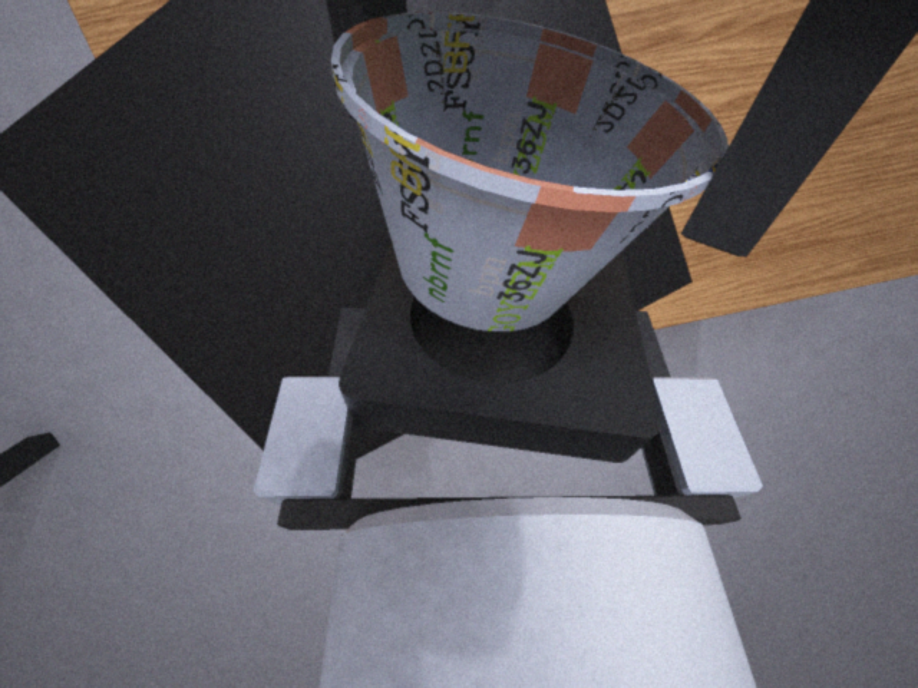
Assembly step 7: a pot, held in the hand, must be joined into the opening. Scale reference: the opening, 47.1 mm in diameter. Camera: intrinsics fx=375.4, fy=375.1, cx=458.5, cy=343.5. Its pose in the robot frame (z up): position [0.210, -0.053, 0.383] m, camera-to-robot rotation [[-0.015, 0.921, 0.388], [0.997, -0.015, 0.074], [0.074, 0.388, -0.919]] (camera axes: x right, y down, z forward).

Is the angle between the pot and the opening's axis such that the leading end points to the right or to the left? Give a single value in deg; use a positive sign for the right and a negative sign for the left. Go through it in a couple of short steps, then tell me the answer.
Leading end at (484, 264)
30 mm back along its center line: (523, 126)
If it were straight, that would be at (503, 121)
The difference has a component of 19.9 px to the right
At about 6.14 px/mm, that's 19.9 / 6.14 = 3.2 mm
Its rear end leans asin(3.2 / 30) = 6° that way, so its leading end points to the left
Answer: -6
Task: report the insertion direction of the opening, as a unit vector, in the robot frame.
[0.87, 0.00, -0.49]
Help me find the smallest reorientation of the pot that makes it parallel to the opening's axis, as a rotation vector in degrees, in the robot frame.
[3, -2, 5]
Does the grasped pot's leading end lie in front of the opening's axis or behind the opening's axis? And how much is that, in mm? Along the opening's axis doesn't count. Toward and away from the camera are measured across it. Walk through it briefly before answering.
Leading end at (484, 264), opening at (491, 313)
Gap along the axis ≈ 24.1 mm
Pushed straight in, it lands at (475, 331)
Its miss has a component of 20.2 px toward the viewer
Scale that way ≈ 2.65 px/mm
Offset = 20.2 / 2.65 = 7.6 mm
Answer: 7.6 mm in front
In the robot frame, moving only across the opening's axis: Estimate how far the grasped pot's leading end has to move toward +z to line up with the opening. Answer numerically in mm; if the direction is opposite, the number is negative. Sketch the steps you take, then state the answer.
Move to the right ≈ 3.7 mm, along [0.10, 0.98, 0.18]
Move away from the viewer ≈ 7.6 mm, along [-0.48, 0.21, -0.85]
z: 3.7 × 0.18 + 7.6 × -0.85 = -5.8 mm
Answer: -5.8
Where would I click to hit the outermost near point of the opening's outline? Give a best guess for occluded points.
(482, 381)
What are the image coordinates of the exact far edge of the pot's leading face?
(493, 215)
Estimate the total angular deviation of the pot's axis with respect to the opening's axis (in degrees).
6
